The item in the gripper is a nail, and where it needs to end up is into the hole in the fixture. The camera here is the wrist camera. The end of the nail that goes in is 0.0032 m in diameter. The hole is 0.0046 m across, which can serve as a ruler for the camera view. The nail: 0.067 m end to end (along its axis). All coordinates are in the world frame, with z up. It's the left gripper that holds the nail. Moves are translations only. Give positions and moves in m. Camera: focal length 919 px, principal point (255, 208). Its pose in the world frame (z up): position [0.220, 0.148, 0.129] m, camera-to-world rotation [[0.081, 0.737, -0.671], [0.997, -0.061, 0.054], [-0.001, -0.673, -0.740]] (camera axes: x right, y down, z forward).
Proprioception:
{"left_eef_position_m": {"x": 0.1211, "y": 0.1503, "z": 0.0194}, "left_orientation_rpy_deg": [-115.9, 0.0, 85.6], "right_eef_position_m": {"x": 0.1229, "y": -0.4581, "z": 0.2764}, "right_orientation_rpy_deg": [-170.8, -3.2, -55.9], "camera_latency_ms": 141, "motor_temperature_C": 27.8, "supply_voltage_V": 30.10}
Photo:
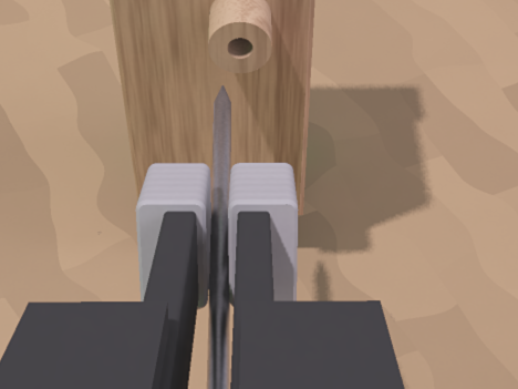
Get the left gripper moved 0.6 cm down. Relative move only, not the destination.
{"x": 0.0000, "y": 0.0000, "z": -0.0060}
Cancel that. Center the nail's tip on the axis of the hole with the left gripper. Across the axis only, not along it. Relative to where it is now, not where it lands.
{"x": 0.0002, "y": 0.0033, "z": 0.0074}
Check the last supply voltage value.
30.10 V
